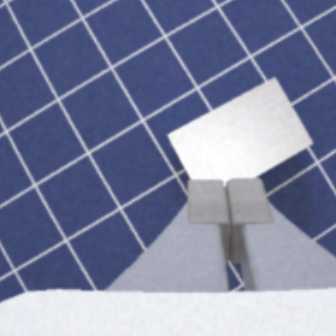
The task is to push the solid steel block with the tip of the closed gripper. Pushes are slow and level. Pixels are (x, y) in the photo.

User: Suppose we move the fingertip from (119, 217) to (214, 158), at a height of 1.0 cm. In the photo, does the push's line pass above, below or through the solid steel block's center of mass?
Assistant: Through it

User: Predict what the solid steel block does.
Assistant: It slides along with almost no turn.
